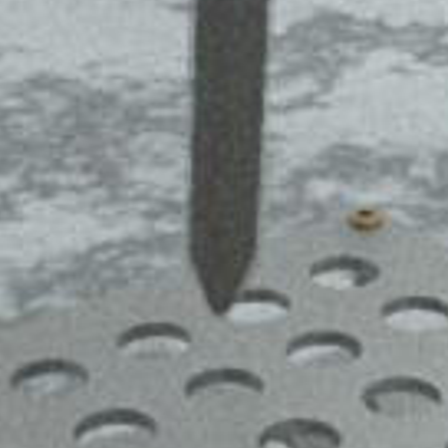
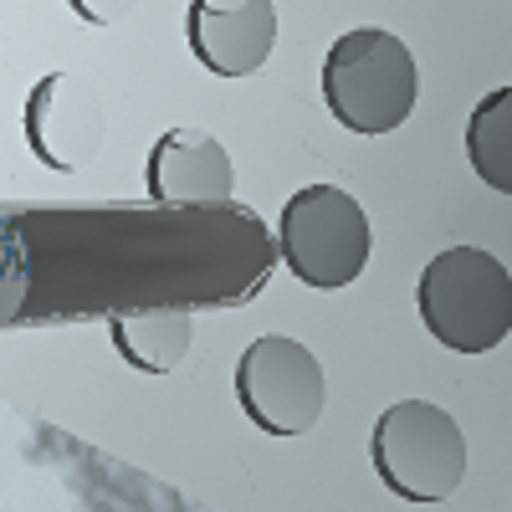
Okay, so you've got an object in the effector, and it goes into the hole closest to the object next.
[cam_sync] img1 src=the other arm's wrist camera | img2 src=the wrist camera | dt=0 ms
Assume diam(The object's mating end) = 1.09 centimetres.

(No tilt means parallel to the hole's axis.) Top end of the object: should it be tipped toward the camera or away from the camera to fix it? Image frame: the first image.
away
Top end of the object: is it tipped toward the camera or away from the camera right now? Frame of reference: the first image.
toward
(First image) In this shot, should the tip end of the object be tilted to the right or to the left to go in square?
It should be tilted to the right.
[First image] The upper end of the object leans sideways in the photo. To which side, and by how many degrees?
Right, 4°
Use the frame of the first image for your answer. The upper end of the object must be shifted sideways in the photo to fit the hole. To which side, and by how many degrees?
Left, 4°
